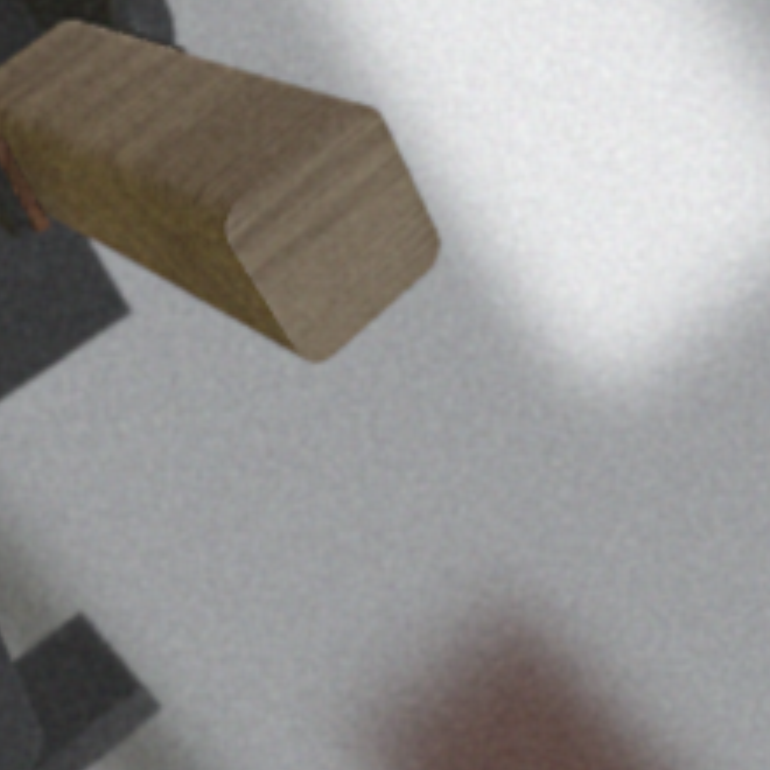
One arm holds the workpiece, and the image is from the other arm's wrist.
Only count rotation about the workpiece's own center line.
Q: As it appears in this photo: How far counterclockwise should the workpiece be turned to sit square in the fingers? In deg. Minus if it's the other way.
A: -9
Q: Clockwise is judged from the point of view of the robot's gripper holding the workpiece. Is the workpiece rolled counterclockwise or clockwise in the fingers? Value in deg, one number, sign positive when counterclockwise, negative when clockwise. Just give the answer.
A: -9
